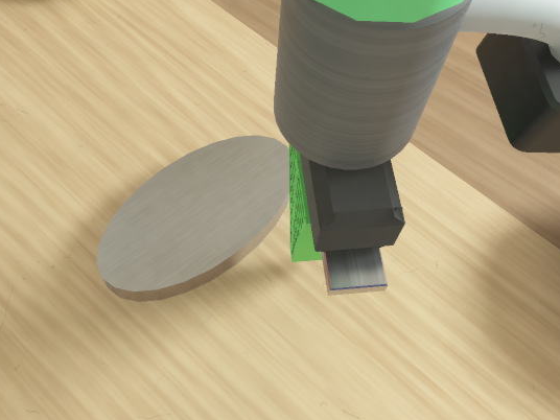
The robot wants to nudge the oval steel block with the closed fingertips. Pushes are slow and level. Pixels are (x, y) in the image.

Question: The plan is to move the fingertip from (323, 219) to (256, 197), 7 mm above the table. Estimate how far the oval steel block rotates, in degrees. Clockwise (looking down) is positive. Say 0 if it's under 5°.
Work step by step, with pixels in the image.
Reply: In the image, it goes mostly left.
The center of mass is at (200, 214).
The push's line passes above the center of mass.
Pushing left, above the center of mass, turns it counterclockwise.
Answer: -14
